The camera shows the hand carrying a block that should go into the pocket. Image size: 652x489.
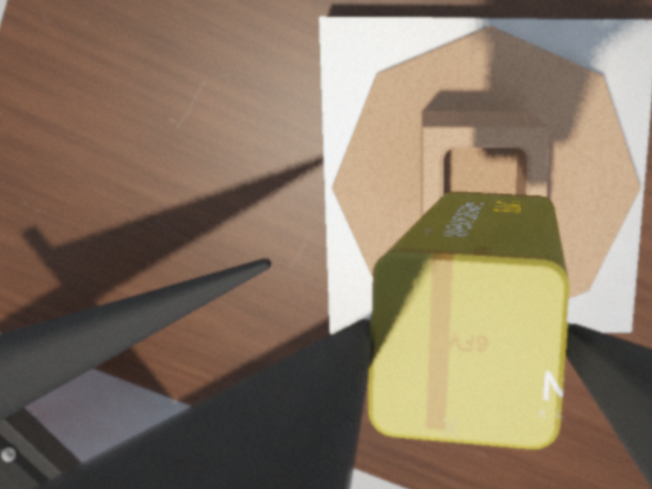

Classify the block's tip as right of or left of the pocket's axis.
Left
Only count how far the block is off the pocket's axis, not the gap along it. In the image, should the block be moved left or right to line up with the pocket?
Right
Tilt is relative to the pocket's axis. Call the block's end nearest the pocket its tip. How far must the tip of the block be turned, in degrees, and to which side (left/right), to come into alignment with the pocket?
9 degrees, left
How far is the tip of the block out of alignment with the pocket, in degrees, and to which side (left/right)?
9 degrees, right
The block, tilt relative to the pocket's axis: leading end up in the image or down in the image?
Down
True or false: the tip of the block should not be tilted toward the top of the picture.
False
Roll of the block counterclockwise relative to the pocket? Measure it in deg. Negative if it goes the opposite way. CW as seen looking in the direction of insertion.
-1
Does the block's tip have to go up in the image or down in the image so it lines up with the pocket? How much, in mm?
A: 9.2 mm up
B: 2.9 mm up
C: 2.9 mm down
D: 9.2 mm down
C
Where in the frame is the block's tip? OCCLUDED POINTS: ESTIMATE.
(494, 250)
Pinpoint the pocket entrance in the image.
(485, 190)
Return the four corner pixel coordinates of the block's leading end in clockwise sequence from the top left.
(442, 193), (552, 199), (545, 306), (438, 299)
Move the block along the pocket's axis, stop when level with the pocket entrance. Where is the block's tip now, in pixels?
(469, 182)
